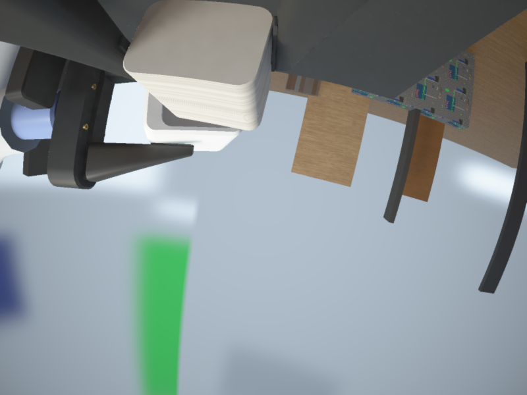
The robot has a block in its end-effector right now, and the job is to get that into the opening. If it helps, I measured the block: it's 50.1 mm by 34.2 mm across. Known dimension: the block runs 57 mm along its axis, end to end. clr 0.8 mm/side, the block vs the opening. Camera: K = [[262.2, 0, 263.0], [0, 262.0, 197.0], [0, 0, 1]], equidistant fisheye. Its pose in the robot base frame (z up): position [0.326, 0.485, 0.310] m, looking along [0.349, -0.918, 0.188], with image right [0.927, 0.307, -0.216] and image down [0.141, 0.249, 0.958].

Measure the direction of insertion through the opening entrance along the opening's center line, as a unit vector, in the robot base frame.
[0.00, -0.97, 0.26]
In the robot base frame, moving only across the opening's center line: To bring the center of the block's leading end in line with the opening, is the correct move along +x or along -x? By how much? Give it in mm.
7.8 mm -x
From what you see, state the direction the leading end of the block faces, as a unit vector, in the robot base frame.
[0.35, -0.92, 0.18]
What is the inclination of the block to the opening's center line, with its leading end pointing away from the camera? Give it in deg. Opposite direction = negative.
8.1
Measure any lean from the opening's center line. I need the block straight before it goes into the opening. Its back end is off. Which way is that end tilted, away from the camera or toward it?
Toward the camera.
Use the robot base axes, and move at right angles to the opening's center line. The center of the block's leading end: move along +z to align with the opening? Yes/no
No
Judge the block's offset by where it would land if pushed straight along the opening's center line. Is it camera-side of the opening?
Yes.
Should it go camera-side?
No.
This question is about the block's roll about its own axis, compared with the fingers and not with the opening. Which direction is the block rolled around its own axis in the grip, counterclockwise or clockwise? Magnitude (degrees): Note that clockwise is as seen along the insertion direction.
14.4 deg clockwise
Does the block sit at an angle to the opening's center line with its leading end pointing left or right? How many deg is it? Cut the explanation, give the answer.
19.4 deg right
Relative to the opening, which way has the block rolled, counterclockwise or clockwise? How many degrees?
14.4 deg clockwise
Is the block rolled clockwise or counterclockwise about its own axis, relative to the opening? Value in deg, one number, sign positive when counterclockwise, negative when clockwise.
-14.4
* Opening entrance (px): [200, 102]
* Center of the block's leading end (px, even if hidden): [220, 94]
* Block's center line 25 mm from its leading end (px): [211, 74]
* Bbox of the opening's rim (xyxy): [160, 77, 236, 128]
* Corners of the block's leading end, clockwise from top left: [188, 62], [271, 76], [257, 132], [170, 115]
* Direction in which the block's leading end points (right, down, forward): [0.00, -0.01, 1.00]
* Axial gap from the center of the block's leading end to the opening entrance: 38.6 mm
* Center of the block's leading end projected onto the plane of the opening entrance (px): [209, 115]
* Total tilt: 21.0 deg
